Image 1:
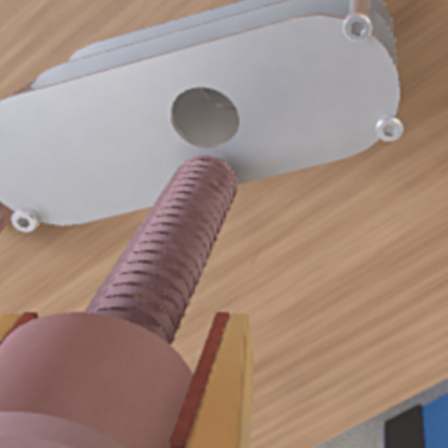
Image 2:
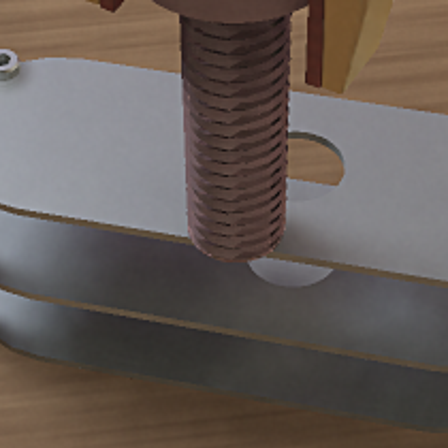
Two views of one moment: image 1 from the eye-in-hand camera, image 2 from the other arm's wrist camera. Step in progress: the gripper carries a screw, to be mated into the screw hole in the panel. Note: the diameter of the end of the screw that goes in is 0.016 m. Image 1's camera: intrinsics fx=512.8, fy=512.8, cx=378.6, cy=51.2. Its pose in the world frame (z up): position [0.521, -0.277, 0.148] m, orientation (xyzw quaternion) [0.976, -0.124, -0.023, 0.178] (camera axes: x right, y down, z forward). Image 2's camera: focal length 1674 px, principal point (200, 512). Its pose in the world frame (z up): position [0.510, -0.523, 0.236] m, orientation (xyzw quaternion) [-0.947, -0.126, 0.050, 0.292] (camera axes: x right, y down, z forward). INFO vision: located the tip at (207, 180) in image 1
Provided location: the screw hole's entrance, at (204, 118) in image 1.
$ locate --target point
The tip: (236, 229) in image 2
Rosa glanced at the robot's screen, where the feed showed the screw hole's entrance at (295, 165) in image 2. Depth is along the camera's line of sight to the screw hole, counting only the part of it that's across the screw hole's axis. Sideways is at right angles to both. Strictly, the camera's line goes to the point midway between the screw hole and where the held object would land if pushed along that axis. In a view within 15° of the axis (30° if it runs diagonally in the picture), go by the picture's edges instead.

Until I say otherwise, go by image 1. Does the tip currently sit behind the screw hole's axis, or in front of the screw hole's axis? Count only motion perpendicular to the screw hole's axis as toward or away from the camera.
Behind
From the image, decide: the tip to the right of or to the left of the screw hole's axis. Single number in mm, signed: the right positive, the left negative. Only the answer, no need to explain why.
+8.1
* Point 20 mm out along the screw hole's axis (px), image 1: (173, 165)
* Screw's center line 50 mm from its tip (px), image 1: (108, 366)
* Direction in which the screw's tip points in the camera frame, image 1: [0.00, -0.35, 0.94]
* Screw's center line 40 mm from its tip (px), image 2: (235, 29)
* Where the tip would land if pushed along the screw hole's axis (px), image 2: (236, 230)
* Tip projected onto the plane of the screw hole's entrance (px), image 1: (207, 180)
